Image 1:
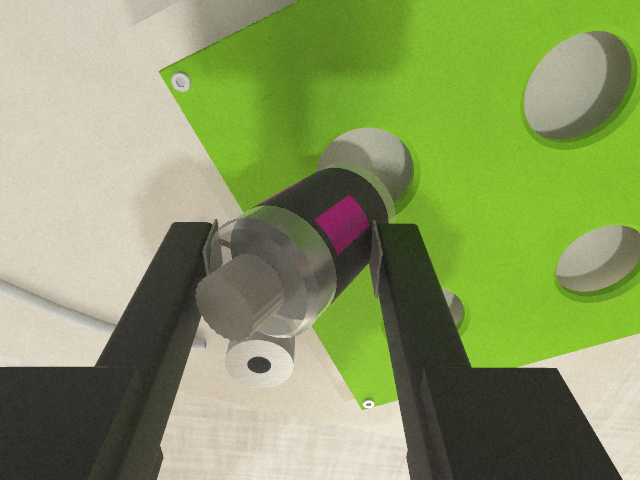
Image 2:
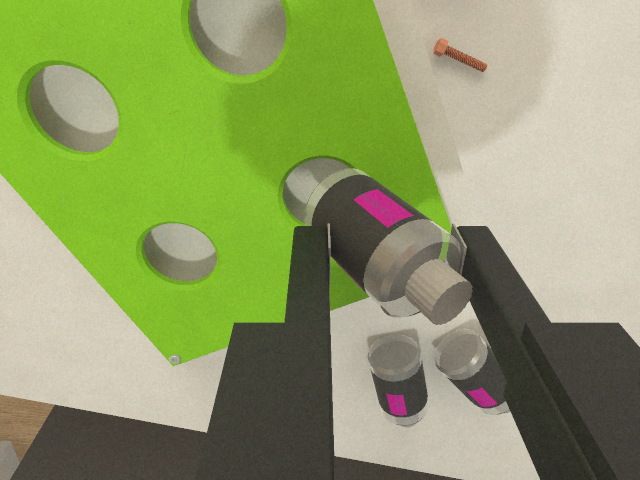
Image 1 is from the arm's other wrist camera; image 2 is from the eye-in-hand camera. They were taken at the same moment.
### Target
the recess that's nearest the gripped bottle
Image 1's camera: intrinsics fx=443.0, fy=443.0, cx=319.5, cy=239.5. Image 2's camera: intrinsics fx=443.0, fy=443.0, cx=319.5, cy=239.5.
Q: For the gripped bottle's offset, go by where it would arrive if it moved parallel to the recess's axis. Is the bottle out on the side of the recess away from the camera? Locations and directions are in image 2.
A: No
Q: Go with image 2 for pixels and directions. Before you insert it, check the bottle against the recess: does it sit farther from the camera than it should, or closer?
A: Closer
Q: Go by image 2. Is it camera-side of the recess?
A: Yes.
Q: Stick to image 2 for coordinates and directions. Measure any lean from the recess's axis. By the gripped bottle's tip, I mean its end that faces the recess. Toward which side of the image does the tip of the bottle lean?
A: Left
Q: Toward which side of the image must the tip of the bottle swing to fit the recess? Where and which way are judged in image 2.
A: Right
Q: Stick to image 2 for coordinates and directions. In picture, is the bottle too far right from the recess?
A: Yes
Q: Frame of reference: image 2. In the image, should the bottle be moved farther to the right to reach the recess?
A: No
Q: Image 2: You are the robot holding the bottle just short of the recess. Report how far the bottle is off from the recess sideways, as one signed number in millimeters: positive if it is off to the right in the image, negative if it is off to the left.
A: +6.2 mm
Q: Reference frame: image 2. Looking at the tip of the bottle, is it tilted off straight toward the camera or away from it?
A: Toward
